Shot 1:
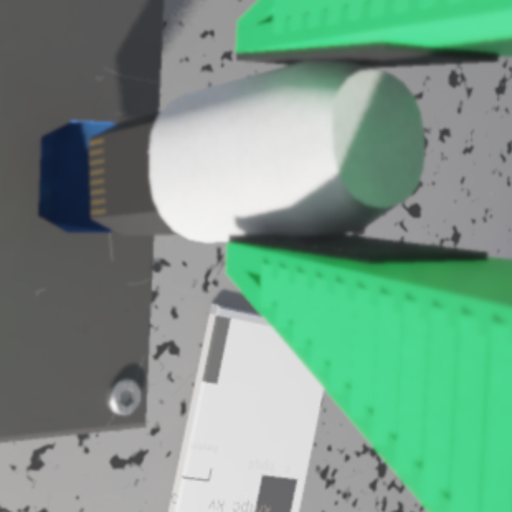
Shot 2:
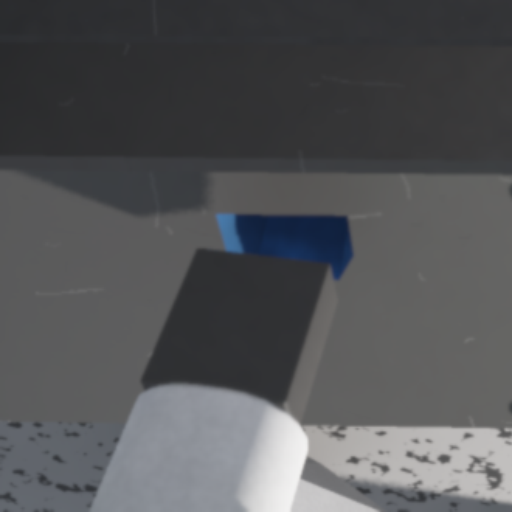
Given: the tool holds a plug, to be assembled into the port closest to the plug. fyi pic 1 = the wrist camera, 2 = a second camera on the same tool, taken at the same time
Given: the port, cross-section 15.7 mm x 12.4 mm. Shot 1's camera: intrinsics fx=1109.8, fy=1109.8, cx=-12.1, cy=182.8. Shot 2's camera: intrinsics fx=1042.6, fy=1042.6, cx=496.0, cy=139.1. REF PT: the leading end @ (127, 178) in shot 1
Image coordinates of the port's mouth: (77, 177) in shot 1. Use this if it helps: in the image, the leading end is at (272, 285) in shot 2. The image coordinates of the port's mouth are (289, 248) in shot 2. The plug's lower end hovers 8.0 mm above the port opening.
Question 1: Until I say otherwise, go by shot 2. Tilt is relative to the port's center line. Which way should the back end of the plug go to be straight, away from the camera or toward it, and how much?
Toward the camera, 5 degrees.
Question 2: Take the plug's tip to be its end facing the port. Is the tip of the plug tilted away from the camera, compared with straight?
No
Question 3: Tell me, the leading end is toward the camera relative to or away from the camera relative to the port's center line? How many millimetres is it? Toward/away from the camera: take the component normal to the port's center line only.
2.8 mm toward
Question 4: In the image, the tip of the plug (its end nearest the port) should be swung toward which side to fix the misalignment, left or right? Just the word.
left
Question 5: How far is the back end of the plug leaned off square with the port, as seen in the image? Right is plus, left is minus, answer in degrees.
-6°
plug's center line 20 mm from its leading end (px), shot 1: (215, 164)
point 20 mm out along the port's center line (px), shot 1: (163, 184)
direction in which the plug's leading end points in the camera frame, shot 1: [-0.41, 0.08, 0.91]
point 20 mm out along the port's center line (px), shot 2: (259, 389)
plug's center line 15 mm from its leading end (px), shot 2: (231, 401)
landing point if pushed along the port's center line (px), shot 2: (284, 232)
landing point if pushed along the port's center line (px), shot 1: (95, 176)
